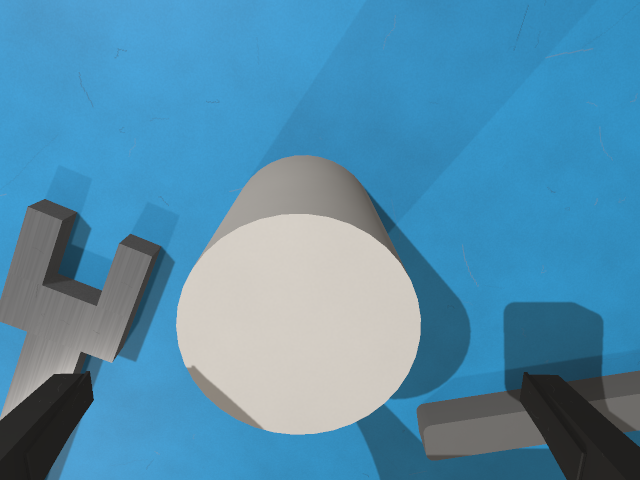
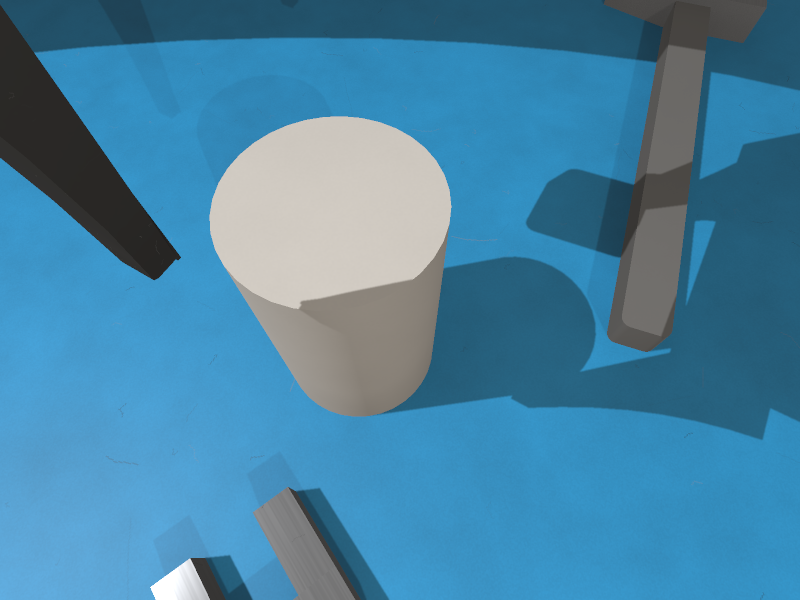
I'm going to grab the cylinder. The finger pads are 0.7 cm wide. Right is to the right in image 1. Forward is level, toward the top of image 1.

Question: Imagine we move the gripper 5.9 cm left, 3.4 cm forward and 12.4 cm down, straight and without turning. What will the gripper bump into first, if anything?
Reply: The cylinder

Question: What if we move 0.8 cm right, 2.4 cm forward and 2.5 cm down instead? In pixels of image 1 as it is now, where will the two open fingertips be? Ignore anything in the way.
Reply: [156, 235] and [523, 237]

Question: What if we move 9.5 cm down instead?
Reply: [194, 242] and [423, 244]
